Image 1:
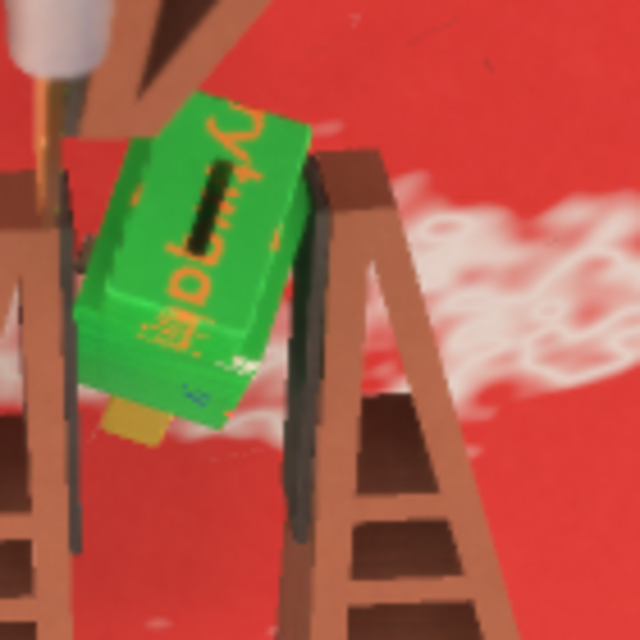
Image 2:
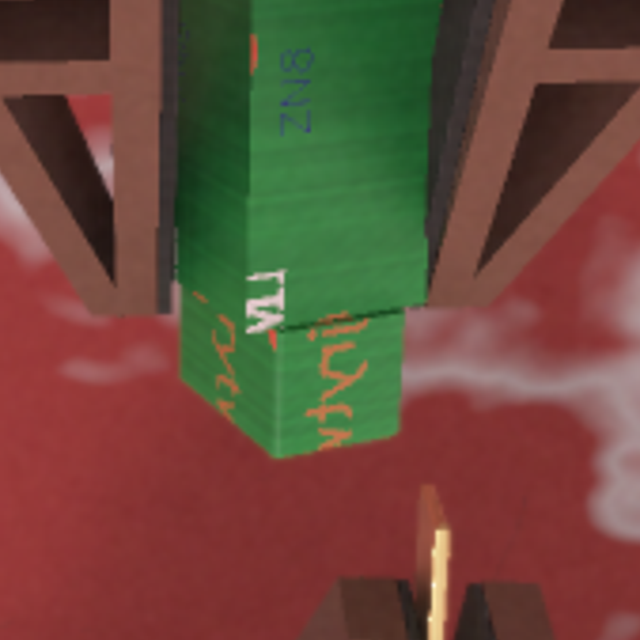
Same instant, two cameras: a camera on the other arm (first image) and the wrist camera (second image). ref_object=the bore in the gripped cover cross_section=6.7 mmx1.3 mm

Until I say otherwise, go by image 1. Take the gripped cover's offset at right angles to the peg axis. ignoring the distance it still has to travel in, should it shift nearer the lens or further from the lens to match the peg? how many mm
nearer the lens, 3 mm
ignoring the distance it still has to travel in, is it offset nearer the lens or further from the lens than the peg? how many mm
further from the lens, 3 mm
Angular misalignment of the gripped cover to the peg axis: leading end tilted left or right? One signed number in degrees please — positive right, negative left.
1.3
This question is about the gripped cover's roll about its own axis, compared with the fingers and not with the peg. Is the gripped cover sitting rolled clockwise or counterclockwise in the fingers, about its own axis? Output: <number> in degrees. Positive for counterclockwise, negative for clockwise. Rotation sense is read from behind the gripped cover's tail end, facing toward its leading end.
22.1
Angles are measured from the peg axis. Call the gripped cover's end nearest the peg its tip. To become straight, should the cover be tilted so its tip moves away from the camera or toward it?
It should be tilted so its tip moves away from the camera.
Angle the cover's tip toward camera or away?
away
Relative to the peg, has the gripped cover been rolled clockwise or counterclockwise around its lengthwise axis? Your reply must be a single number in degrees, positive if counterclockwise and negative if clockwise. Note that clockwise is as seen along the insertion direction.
22.1
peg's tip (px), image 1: [45, 181]
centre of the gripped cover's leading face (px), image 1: [209, 207]
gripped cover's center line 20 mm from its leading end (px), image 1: [181, 285]
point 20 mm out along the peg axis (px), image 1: [41, 278]
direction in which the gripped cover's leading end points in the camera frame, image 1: [-0.08, -0.27, -0.96]
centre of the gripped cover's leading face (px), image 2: [285, 406]
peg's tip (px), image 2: [434, 504]
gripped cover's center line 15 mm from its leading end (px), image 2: [291, 193]
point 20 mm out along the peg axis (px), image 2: [450, 233]
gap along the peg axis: 8 mm
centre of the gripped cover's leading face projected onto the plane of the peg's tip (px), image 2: [283, 506]
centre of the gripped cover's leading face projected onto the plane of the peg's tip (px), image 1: [220, 165]
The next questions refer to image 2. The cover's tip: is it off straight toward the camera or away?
Toward, by 2.6°.
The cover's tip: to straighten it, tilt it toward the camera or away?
Away, by 2.6°.
